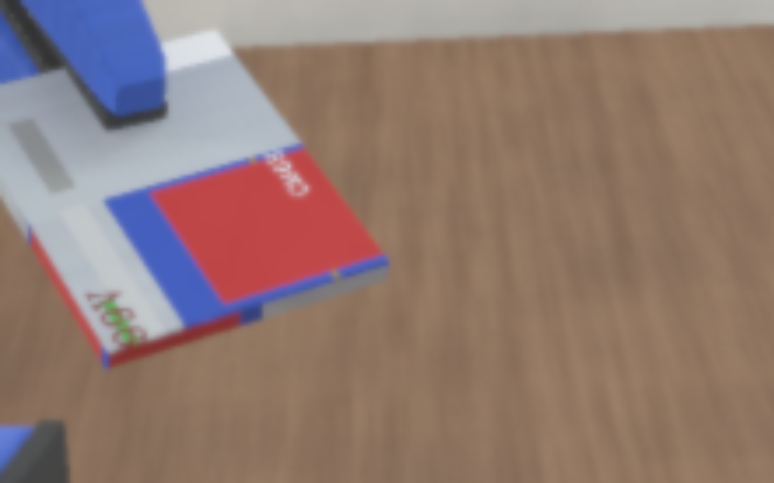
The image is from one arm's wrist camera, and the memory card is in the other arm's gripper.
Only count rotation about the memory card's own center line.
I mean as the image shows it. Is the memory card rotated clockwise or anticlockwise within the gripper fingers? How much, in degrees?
Anticlockwise, 3 deg
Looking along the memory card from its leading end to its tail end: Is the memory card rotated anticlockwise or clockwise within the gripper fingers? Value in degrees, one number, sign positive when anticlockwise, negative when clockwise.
+3
